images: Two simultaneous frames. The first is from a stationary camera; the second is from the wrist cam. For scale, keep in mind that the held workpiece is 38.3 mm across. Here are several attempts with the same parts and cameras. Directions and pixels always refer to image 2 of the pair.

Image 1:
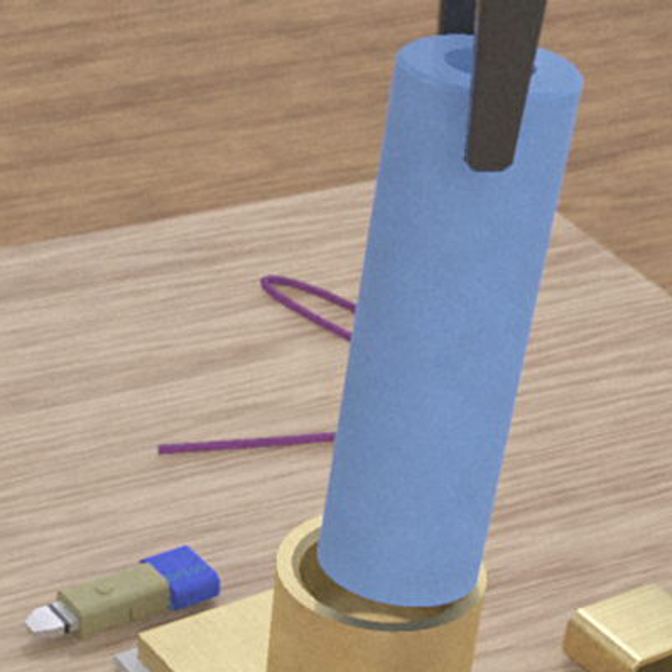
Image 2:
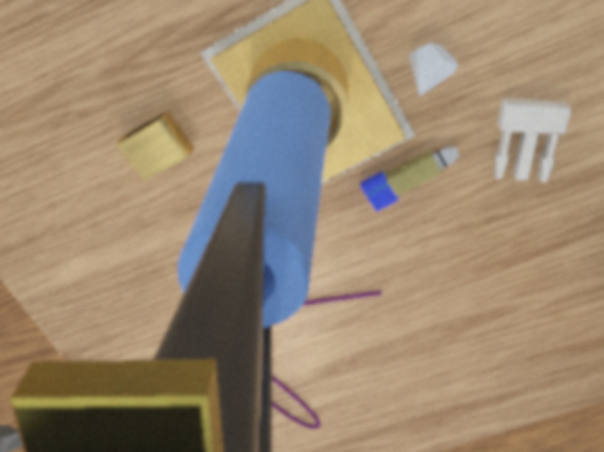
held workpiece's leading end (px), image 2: [287, 112]

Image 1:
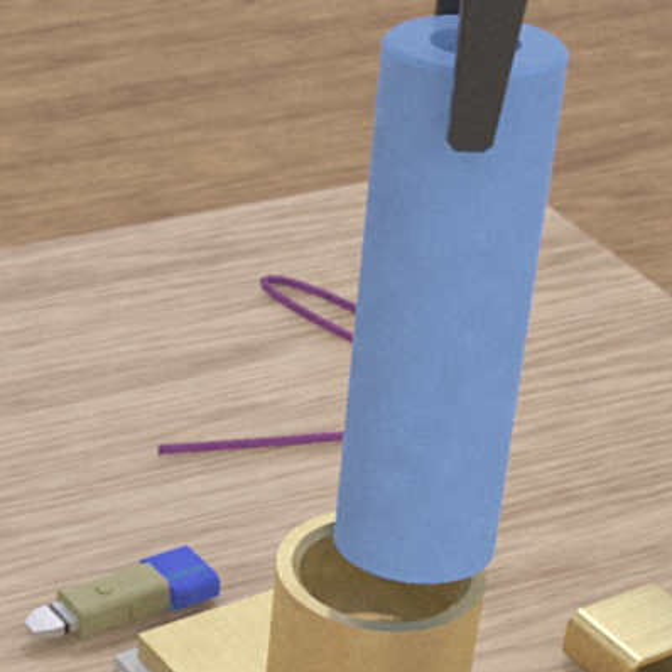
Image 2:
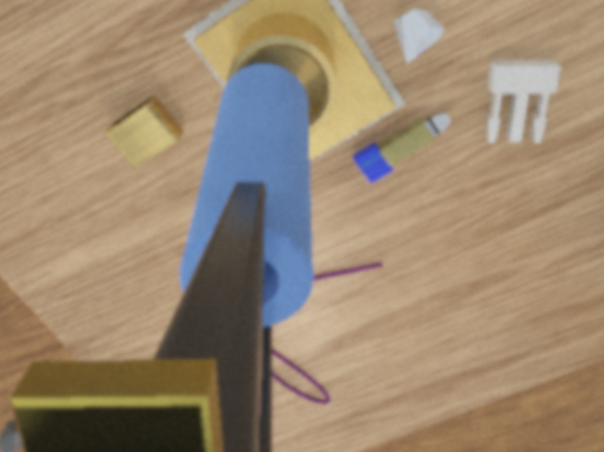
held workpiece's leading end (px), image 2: [264, 104]
